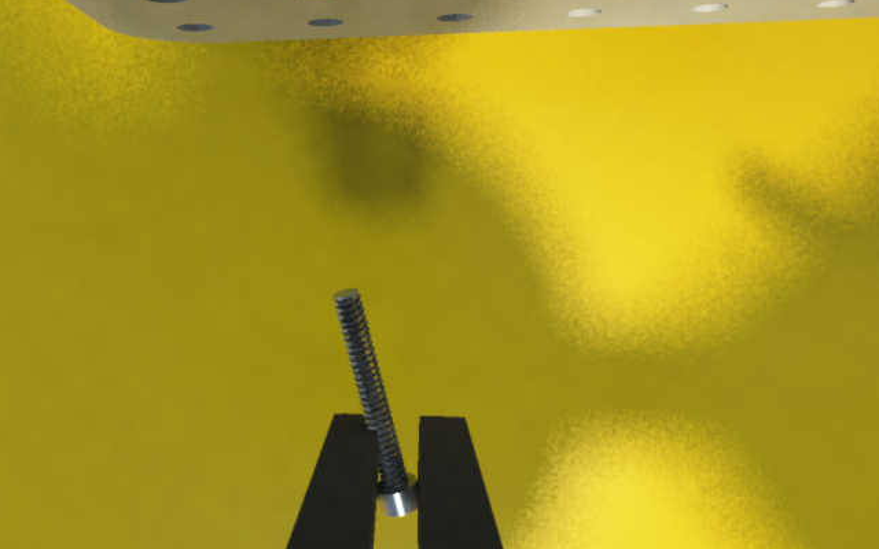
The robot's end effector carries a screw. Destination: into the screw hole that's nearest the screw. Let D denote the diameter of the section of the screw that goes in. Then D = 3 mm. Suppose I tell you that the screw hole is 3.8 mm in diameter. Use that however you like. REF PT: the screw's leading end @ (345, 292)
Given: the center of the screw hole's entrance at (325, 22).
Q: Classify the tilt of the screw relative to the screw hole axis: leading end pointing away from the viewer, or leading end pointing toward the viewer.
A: toward
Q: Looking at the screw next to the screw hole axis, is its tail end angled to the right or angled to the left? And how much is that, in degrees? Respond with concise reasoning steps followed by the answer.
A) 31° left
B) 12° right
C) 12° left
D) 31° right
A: Leading end at (345, 292)
20 mm back along its center line: (390, 465)
If it were straight, that would be at (354, 484)
The difference has a component of 38.3 px to the right
At about 9.47 px/mm, that's 38.3 / 9.47 = 4.0 mm
Its tail end leans asin(4.0 / 20) = 12° that way, so its leading end points to the left
Answer: B
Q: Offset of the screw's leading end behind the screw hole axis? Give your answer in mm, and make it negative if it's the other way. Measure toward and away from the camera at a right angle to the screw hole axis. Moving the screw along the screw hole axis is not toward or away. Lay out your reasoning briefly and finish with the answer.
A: Leading end at (345, 292), screw hole at (325, 22)
Gap along the axis ≈ 27.8 mm
Pushed straight in, it lands at (333, 22)
Its miss has a component of 0.2 px away from the viewer
Scale that way ≈ 1.98 px/mm
Offset = 0.2 / 1.98 = 0.1 mm
Answer: 0.1
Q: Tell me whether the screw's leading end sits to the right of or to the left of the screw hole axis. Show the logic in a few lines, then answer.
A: Leading end at (345, 292), screw hole at (325, 22)
Gap along the axis ≈ 27.8 mm
Pushed straight in, it lands at (333, 22)
Its miss has a component of 7.3 px to the right
Scale that way ≈ 9.78 px/mm
Offset = 7.3 / 9.78 = 0.7 mm
Answer: right
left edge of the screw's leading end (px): (331, 295)
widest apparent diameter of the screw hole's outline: 37 px
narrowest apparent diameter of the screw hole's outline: 7 px
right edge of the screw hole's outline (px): (344, 22)
